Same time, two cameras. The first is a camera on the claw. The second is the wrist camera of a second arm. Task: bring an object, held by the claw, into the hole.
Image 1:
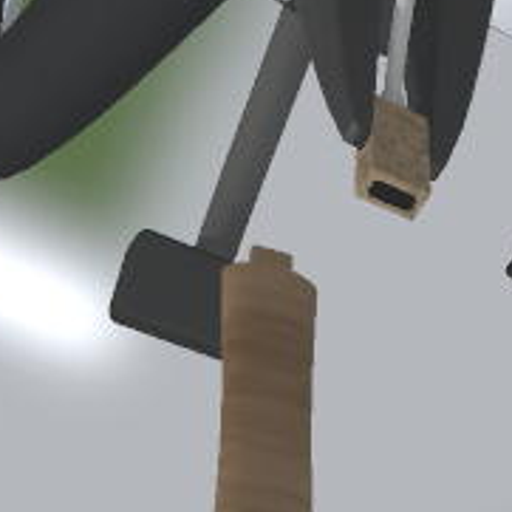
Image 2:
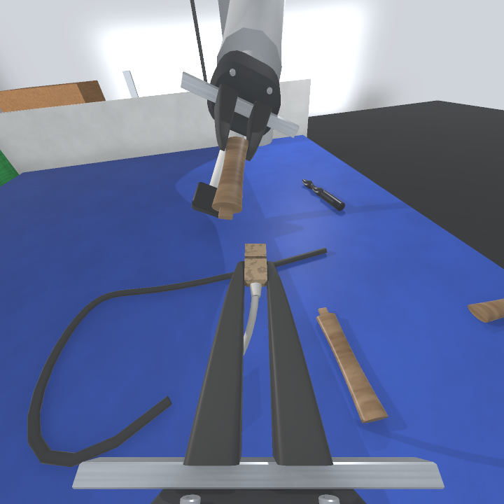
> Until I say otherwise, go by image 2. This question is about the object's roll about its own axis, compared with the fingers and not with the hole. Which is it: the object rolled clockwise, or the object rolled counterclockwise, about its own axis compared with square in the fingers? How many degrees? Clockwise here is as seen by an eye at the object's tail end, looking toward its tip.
Clockwise, 16°

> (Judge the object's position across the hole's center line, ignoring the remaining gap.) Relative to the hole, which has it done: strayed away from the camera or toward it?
toward

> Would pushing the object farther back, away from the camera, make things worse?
No

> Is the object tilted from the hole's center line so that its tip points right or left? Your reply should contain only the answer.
Left

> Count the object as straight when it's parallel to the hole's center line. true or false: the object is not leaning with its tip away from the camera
true

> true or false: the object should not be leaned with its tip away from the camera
false
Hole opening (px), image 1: (392, 196)
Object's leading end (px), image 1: (270, 254)
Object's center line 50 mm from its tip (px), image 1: (265, 483)
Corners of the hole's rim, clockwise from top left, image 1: (375, 178), (420, 198), (409, 213), (365, 194)
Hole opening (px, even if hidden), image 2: (255, 246)
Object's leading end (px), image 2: (225, 217)
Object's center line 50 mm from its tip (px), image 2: (233, 165)
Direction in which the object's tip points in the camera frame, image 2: [-0.04, 0.79, -0.61]
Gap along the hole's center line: 8.3 mm
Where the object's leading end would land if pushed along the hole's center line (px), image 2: (224, 229)
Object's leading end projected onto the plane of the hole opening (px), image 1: (273, 223)
